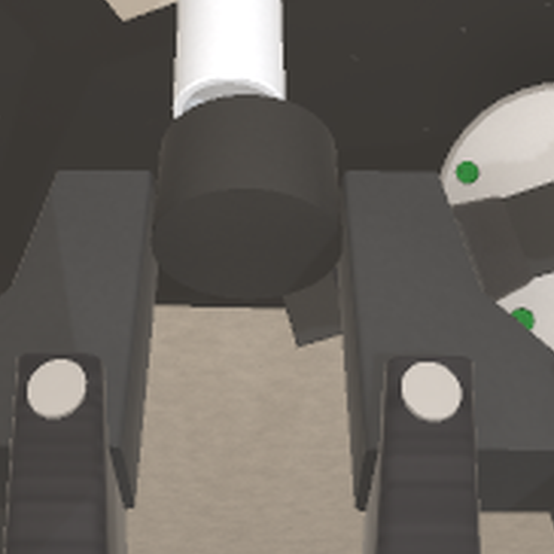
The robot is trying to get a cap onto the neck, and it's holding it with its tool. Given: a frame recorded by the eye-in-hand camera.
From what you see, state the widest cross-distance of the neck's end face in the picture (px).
113 px
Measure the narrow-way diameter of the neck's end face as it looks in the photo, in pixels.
72 px
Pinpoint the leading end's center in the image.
x=248, y=152
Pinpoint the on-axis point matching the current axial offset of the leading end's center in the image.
x=229, y=164
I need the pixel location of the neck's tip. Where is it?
x=229, y=113
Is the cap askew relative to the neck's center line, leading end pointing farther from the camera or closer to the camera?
farther
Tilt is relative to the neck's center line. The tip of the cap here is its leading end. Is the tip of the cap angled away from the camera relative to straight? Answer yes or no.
yes
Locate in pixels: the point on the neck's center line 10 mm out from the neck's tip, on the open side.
x=229, y=185
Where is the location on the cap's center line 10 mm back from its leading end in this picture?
x=247, y=229
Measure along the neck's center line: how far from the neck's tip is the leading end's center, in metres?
0.0072 m
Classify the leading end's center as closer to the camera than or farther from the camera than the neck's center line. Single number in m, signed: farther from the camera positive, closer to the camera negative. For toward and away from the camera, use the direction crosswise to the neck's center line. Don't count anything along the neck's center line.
-0.0022
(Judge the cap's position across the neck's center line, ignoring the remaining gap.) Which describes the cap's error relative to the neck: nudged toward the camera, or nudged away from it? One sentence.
It's nudged toward the camera.
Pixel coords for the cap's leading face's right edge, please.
x=335, y=153
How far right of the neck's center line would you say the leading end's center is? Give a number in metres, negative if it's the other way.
+0.0021
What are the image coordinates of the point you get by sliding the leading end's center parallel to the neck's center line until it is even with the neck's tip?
x=247, y=101
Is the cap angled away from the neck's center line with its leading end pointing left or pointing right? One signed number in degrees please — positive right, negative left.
+1
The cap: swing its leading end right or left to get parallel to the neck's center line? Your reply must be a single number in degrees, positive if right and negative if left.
-1
